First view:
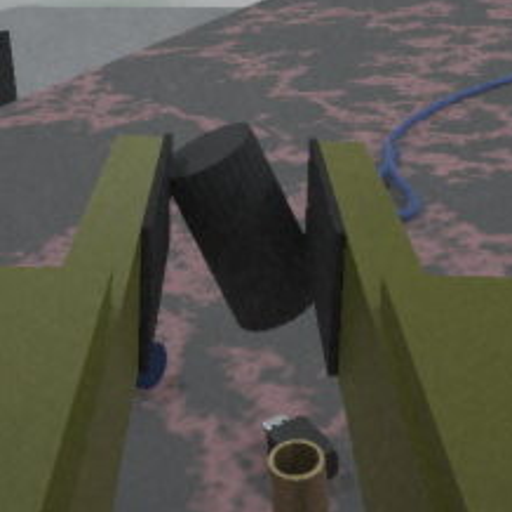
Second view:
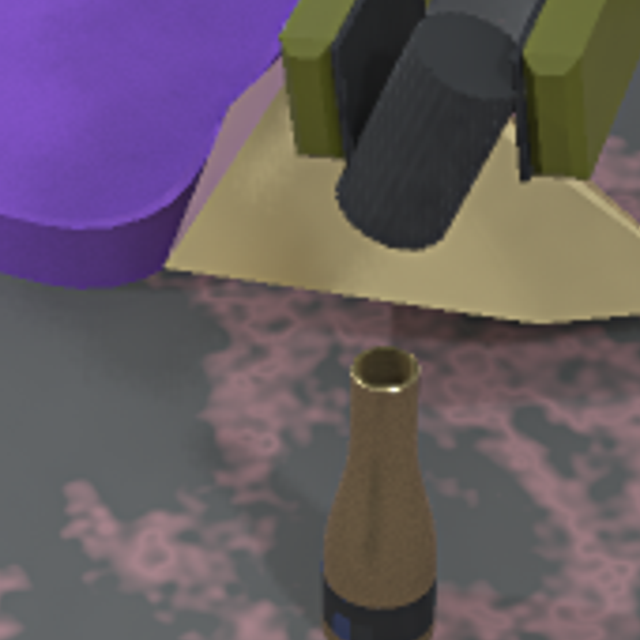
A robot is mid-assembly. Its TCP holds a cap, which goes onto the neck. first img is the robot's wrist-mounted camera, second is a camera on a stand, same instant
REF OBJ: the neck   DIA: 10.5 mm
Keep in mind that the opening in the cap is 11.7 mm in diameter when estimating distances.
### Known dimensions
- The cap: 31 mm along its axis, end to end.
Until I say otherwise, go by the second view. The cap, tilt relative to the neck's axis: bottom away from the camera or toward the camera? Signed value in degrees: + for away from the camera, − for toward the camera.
4

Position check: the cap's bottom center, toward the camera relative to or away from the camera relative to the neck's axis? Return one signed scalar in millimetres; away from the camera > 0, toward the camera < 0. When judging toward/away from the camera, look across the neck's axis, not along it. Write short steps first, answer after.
The second view: bottom at [392, 206], neck at [385, 367]
The first view: bottom at [280, 297], neck at [296, 458]
Let g be the gap along the axis, d the offset away from the second view's camera, and s the offset to the right in the second view
s ≈ 0.3 mm
In the second view it looks 23.5 mm out along the axis: 0.75 g + 0.67 d = 23.5
In the first view it looks 24.9 mm out along the axis: 0.79 g - 0.59 d - 0.17 s = 24.9
Solving: g = 31.5 mm, d = -0.2 mm
So: -0.2

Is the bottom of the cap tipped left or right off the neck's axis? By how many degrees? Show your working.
Bottom at [392, 206]
30 mm back along its center line: [470, 58]
If it were straight, that would be at [396, 37]
The difference has a component of 74.3 px right
At about 7.3 px/mm, that's 74.3 / 7.3 = 10.2 mm
Its upper end leans asin(10.2 / 30) = 20° that way, so its bottom points left
So: 20° left
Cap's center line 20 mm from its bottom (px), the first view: [232, 201]
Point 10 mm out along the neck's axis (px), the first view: [291, 408]
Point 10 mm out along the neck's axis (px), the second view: [386, 318]
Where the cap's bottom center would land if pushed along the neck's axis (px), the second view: [387, 368]
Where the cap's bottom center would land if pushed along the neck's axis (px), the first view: [294, 458]

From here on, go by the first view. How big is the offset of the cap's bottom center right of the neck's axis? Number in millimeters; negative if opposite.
-0.3
